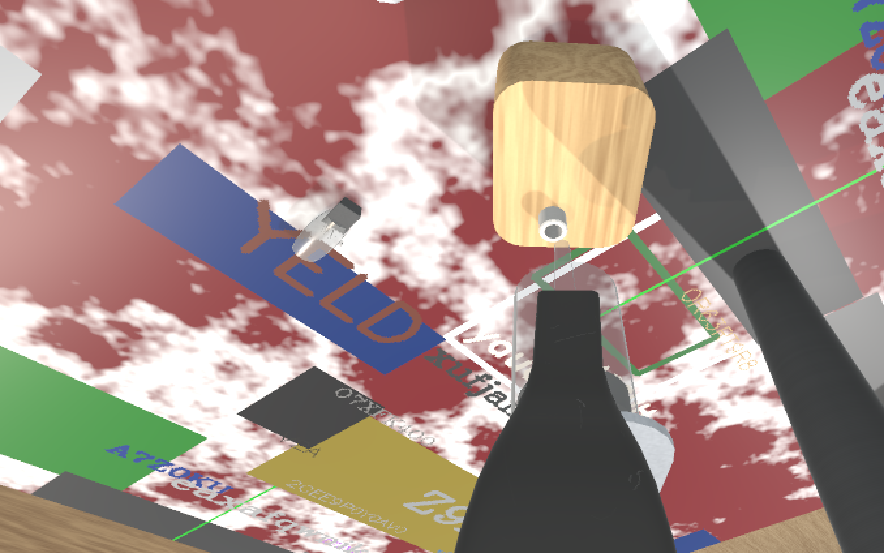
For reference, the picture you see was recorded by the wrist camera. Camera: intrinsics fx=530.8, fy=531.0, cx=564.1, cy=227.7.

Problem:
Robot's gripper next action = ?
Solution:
Swing the gripped syringe's back end 2° closer to the camera, pivoting on its tip. Move the gripped syringe 2.0 mm left and 8.7 mm farther from the camera. Then slide it straight in.
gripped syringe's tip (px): (561, 245)
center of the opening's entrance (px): (553, 231)
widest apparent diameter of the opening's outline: 18 px
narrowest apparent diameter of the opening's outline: 14 px
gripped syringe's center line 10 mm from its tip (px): (563, 272)
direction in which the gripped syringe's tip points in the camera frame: [-0.05, -0.64, 0.77]
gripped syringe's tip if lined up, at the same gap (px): (556, 270)
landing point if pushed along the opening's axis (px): (558, 206)
